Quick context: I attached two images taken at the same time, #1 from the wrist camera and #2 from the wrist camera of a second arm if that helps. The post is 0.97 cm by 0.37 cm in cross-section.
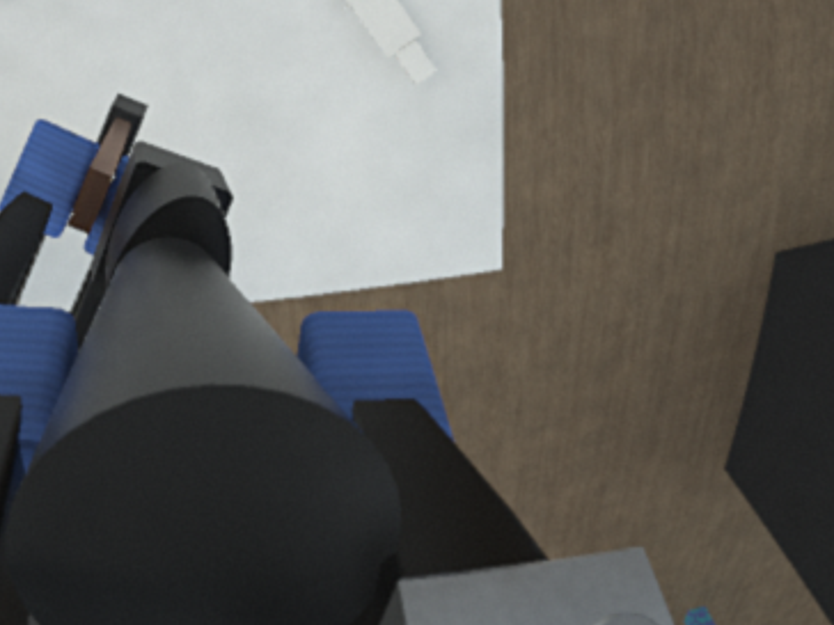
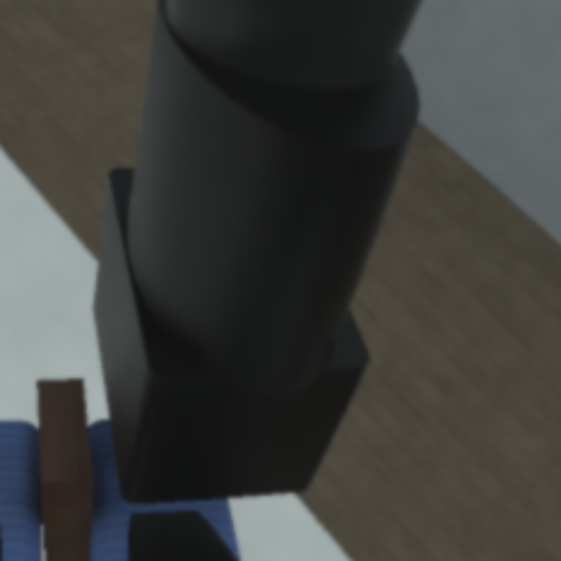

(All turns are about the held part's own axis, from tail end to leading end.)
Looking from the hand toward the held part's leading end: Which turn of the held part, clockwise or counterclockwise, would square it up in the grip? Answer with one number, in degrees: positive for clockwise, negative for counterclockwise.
-20
